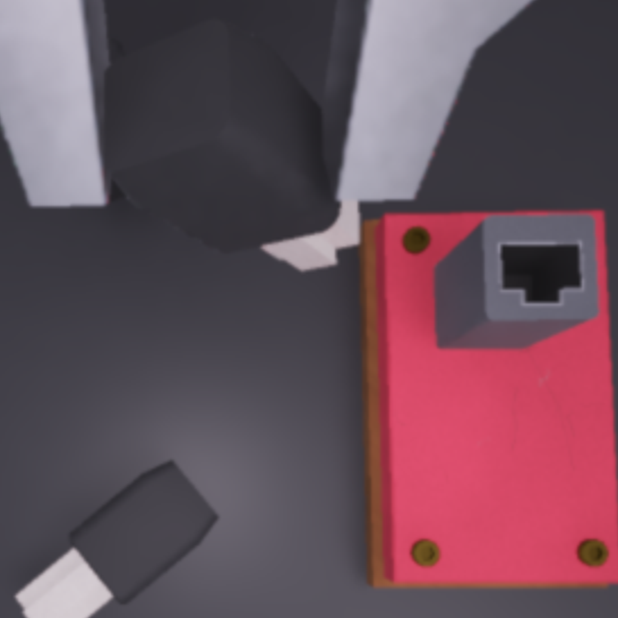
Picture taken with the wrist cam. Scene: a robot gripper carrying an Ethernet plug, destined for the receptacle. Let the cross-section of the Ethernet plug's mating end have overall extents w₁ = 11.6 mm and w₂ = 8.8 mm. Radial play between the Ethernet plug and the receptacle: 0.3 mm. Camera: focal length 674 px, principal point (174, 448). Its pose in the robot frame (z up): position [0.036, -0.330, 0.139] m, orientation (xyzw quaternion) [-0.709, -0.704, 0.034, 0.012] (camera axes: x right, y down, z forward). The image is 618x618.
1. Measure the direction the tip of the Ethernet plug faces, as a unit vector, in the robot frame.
[-0.02, 0.52, -0.86]

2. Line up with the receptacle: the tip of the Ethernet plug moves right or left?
Right

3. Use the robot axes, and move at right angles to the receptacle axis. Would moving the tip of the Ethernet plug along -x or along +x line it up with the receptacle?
+x

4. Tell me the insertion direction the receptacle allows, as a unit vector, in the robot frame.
[0.00, 0.00, -1.00]

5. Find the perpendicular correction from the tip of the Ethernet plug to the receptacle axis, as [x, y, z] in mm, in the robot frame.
[2.3, 36.2, 0.0]

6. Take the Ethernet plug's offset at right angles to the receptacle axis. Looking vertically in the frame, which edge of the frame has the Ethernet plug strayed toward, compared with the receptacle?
The top edge

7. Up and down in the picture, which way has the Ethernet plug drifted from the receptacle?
Up

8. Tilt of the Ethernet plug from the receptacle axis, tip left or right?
Right

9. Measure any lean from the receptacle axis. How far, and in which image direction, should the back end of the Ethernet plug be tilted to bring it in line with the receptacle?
31° to the right

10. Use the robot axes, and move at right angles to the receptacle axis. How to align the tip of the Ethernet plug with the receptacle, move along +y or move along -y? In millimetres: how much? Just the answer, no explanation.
36 mm +y
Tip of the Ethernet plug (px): (318, 229)
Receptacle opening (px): (540, 266)
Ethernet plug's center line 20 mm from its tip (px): (255, 176)
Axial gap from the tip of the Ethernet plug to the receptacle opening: 11 mm
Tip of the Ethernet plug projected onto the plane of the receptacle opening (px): (305, 256)
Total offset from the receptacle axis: 36 mm
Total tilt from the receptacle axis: 31°
